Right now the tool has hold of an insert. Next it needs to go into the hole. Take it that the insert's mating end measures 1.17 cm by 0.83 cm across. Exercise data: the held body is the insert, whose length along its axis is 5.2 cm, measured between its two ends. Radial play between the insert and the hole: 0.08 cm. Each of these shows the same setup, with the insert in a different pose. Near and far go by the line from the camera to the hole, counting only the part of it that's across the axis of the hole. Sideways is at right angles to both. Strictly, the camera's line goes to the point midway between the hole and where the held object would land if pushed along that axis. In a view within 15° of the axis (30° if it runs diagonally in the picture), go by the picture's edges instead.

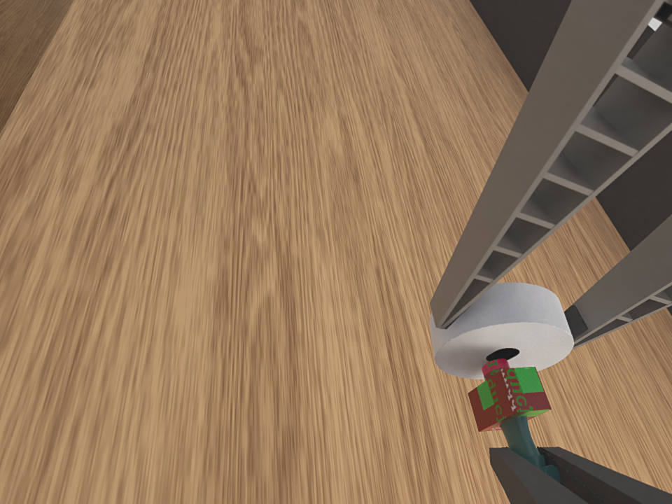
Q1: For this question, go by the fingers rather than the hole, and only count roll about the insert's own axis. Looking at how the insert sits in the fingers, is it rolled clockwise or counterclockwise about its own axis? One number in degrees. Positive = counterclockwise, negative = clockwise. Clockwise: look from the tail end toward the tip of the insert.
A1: -15

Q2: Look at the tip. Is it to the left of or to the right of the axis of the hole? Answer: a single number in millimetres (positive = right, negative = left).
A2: -3.8
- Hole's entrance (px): (502, 355)
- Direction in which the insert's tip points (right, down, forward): [-0.12, -0.83, 0.55]

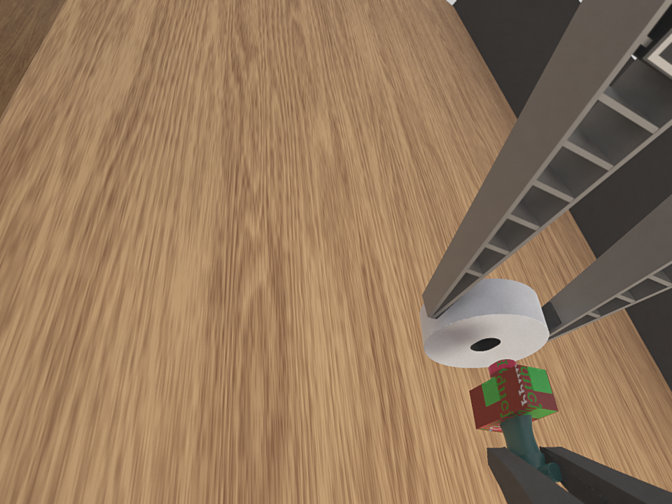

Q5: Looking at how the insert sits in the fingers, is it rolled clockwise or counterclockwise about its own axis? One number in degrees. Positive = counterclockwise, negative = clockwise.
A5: -26

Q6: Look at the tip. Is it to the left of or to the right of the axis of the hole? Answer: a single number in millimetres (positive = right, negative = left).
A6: 4.4
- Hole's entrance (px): (485, 344)
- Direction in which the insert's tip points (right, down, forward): [0.01, -0.80, 0.61]

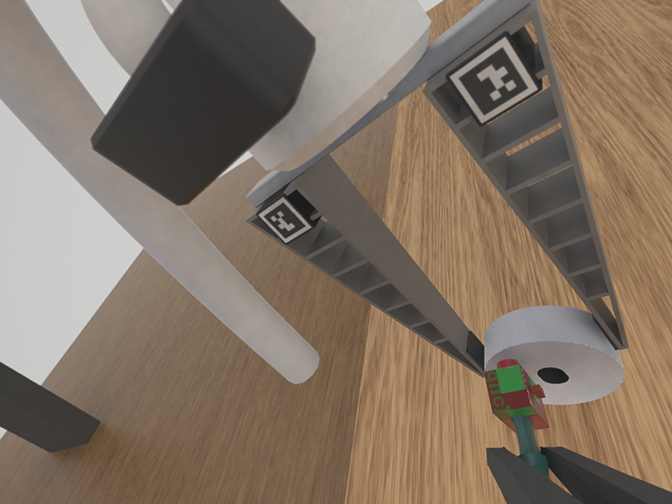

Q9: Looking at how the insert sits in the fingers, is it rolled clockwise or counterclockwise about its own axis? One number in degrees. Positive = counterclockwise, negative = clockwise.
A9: 28

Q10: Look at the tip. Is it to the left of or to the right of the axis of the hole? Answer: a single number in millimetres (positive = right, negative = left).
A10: -15.6
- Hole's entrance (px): (552, 375)
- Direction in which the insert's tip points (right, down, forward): [0.01, -0.80, 0.61]

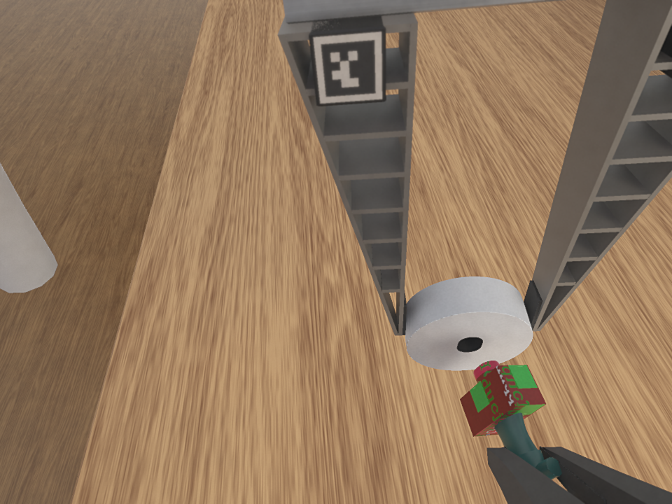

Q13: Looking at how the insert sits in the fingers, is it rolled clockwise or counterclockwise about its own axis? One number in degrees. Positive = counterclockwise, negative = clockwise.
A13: -21

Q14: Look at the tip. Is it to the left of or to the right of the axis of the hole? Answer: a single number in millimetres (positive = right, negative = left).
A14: 4.1
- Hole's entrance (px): (469, 344)
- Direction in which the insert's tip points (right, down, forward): [-0.16, -0.75, 0.64]

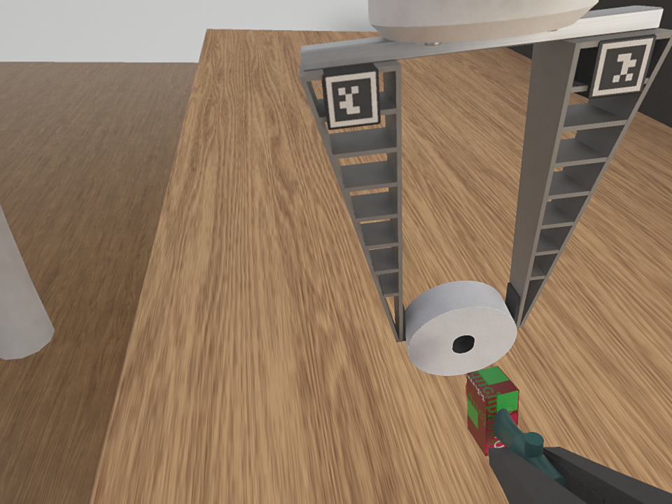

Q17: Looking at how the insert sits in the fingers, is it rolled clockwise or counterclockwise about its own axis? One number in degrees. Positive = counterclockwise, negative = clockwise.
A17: 4

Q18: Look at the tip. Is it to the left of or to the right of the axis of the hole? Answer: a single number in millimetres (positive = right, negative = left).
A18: -1.8
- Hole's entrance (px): (463, 344)
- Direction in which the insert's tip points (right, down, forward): [-0.18, -0.37, 0.91]

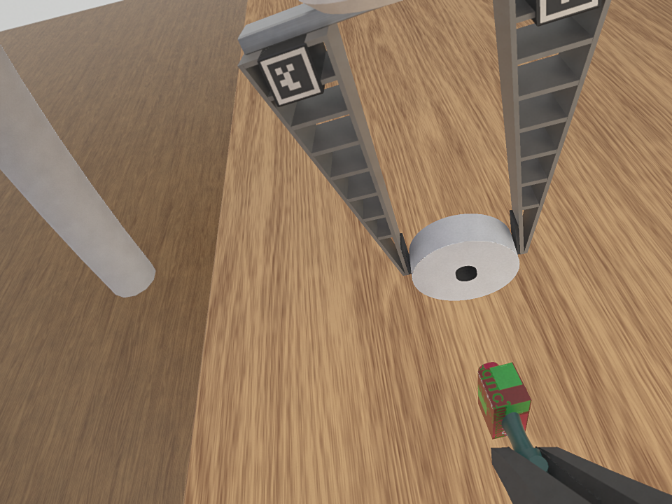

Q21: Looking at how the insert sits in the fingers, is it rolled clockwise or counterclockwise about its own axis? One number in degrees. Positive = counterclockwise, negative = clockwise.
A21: 9
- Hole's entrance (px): (466, 273)
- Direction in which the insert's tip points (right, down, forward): [-0.14, -0.70, 0.70]

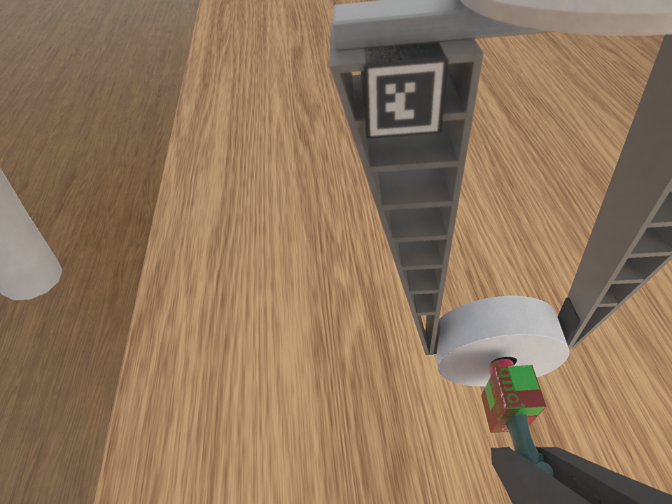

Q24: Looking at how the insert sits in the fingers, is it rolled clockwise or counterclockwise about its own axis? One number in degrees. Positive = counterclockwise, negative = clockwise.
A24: 0

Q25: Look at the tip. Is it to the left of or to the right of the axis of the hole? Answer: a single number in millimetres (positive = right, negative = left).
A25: -1.1
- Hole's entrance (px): (503, 363)
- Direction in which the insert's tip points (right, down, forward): [-0.04, -0.79, 0.61]
